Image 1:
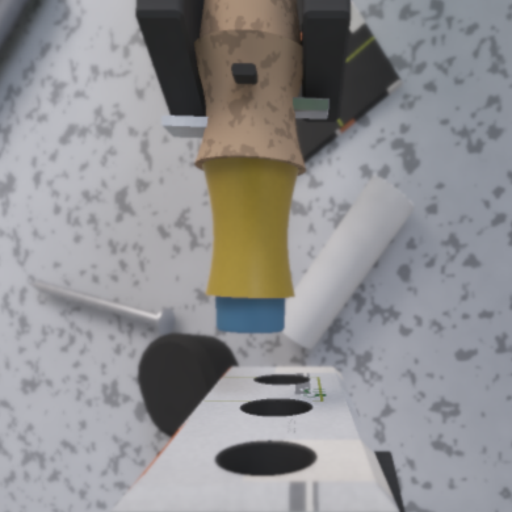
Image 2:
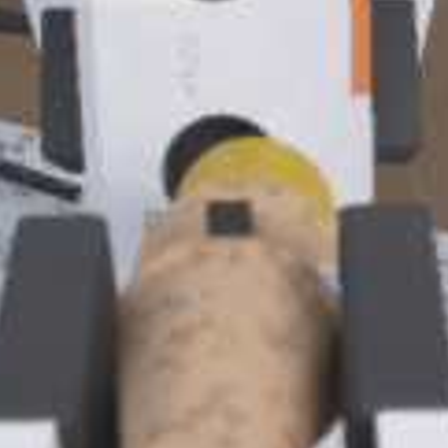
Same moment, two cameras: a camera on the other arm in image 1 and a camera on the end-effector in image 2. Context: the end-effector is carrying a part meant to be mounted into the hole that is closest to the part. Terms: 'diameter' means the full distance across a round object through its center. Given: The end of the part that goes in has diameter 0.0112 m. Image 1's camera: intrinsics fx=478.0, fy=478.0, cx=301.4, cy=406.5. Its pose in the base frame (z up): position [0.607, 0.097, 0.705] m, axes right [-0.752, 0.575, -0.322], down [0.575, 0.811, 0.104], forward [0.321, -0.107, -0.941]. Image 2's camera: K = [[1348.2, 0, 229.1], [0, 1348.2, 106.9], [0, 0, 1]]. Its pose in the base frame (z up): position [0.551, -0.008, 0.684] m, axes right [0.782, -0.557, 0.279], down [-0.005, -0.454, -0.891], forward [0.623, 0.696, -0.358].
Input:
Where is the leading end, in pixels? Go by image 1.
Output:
(250, 329)
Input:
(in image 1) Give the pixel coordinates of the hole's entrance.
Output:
(276, 406)
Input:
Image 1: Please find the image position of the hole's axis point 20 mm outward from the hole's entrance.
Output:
(274, 287)
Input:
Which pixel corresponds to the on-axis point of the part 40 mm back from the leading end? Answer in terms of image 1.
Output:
(251, 43)
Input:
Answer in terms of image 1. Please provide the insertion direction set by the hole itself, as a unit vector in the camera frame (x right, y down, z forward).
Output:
[0.00, 0.97, 0.25]
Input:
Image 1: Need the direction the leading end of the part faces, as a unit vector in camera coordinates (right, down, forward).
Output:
[-0.03, 0.96, 0.27]
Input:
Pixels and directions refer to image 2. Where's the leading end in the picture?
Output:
(258, 198)
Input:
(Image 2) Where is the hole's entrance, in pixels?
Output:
(222, 173)
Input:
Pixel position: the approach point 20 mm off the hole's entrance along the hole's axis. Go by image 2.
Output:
(212, 235)
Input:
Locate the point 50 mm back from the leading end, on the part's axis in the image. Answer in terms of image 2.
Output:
(214, 439)
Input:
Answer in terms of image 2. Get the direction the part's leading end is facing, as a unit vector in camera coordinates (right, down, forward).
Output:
[0.07, -0.21, 0.98]
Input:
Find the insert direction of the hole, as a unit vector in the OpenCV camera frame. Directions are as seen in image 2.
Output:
[0.04, -0.22, 0.97]
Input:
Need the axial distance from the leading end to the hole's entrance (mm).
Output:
13.4 mm
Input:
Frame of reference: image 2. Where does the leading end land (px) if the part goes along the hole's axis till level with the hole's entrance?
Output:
(260, 161)
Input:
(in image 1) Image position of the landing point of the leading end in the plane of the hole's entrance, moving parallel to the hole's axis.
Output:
(252, 408)
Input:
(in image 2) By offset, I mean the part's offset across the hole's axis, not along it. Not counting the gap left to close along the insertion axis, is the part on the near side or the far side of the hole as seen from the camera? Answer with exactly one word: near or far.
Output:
near
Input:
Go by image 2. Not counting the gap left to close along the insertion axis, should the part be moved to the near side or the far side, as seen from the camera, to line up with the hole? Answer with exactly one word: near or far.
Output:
far
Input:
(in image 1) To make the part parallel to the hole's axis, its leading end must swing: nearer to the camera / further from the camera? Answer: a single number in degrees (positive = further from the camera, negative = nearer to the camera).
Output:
-1
